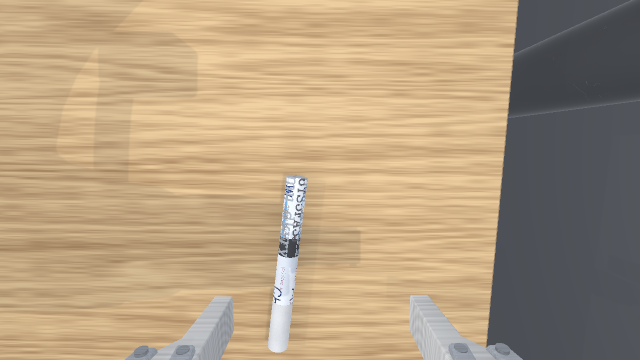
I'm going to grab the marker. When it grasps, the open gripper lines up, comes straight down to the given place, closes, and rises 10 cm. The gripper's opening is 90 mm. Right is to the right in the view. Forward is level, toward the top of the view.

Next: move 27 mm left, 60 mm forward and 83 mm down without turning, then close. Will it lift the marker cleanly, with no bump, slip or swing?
Yes

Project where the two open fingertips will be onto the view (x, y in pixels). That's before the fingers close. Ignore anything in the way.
(227, 177) and (344, 176)

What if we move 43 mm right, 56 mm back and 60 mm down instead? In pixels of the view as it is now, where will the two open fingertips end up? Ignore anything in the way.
(317, 336) and (439, 335)

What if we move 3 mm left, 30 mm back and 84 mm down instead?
(261, 287) and (371, 286)
